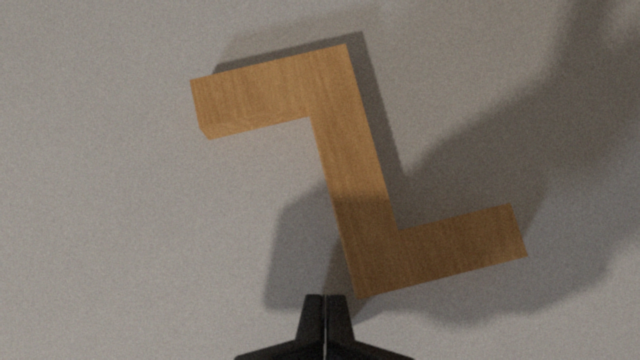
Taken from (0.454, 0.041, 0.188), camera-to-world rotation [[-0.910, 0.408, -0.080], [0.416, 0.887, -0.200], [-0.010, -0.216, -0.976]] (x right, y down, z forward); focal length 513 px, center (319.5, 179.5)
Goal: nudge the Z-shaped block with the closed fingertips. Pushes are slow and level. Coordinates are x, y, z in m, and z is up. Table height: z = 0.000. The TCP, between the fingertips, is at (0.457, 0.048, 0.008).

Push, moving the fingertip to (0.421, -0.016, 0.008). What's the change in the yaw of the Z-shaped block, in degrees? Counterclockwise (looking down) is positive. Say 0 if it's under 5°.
0

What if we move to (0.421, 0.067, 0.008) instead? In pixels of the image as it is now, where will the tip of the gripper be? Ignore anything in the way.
(445, 324)

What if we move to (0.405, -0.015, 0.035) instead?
(392, 66)
